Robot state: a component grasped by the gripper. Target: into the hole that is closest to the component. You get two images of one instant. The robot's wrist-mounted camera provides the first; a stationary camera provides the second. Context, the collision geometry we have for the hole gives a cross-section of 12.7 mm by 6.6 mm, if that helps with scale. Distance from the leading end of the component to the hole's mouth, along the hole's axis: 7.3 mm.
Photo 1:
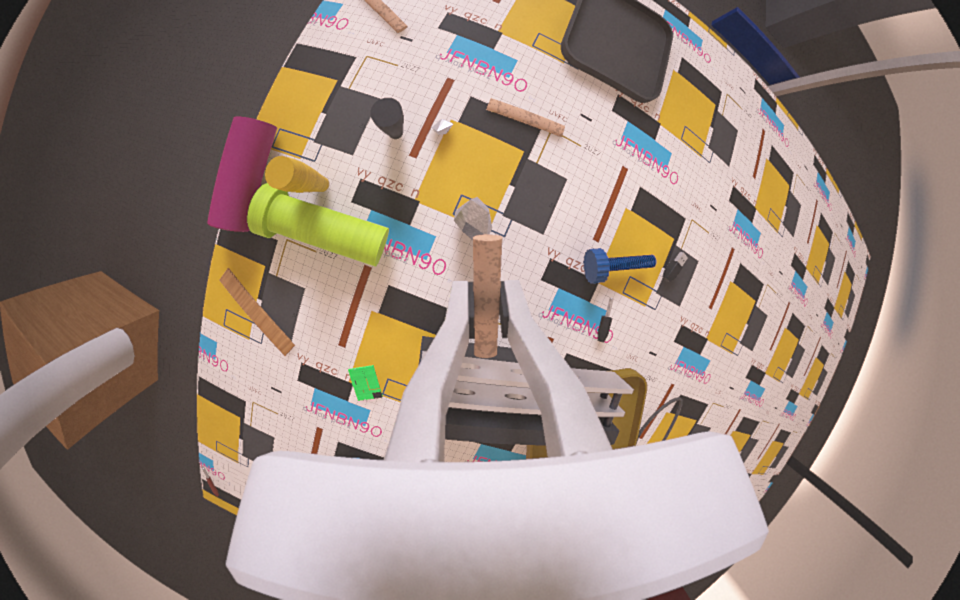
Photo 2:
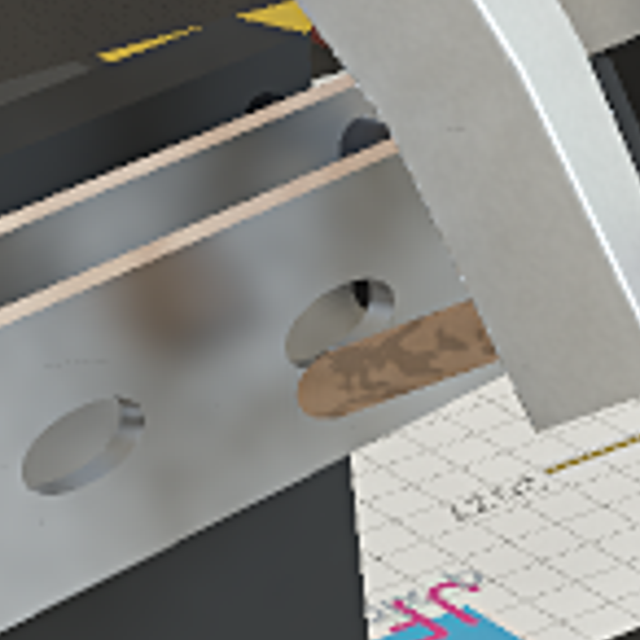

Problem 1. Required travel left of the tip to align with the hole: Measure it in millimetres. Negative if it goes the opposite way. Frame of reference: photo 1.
7.3
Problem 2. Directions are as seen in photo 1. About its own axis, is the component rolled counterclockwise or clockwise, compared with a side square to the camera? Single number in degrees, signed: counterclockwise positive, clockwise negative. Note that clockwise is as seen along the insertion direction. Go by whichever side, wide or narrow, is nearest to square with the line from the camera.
3
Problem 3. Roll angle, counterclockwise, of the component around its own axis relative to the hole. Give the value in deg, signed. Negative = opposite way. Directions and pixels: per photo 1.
-3
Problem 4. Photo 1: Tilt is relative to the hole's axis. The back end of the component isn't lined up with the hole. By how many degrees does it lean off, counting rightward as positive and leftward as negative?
-7°
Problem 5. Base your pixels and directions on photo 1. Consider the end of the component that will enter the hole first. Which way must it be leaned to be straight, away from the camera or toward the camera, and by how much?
Toward the camera, 28°
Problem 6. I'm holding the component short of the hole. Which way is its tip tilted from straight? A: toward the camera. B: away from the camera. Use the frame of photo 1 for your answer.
B
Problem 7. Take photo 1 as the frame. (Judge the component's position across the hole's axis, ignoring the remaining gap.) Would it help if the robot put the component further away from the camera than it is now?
No
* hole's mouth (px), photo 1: (468, 366)
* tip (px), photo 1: (485, 354)
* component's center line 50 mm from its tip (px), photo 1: (487, 270)
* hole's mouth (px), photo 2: (340, 323)
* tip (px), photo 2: (338, 382)
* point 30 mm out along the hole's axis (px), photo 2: (613, 407)
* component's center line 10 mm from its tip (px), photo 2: (431, 348)
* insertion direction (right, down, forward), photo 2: [-0.71, -0.17, 0.68]
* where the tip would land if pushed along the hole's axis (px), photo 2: (275, 362)
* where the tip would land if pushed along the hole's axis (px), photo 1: (483, 367)
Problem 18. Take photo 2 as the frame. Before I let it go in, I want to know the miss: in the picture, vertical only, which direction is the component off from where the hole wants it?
Down
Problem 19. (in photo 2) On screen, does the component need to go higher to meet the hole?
Yes
